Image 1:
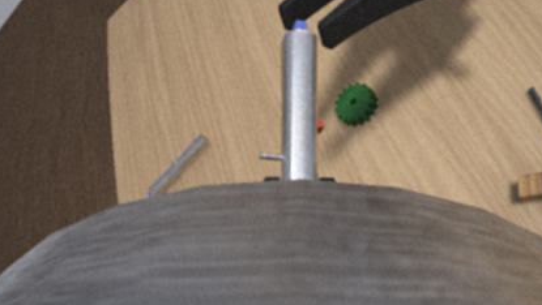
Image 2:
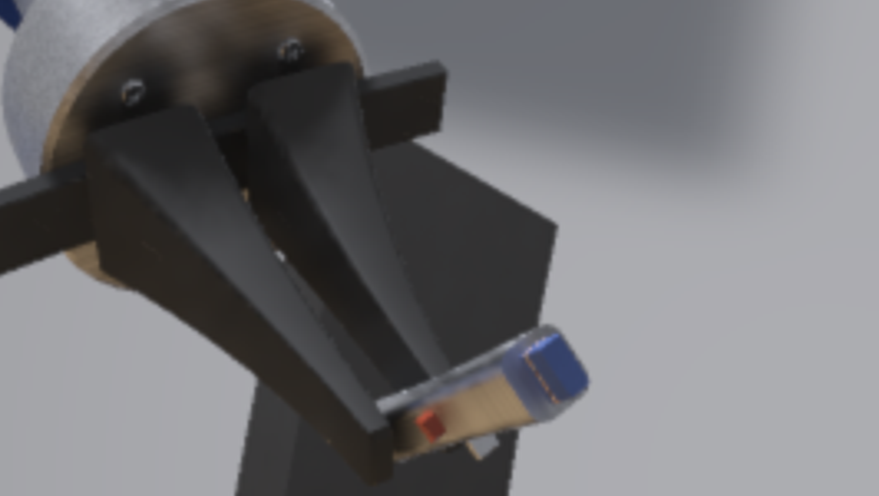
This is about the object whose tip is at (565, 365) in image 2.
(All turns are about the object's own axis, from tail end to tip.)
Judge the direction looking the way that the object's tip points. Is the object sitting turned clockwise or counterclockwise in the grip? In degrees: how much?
14° clockwise

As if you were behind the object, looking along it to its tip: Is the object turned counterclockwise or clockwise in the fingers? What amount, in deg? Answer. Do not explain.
14° clockwise

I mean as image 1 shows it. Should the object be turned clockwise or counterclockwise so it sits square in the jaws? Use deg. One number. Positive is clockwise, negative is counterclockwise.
-14

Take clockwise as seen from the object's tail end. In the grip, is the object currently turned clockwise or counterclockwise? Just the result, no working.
clockwise
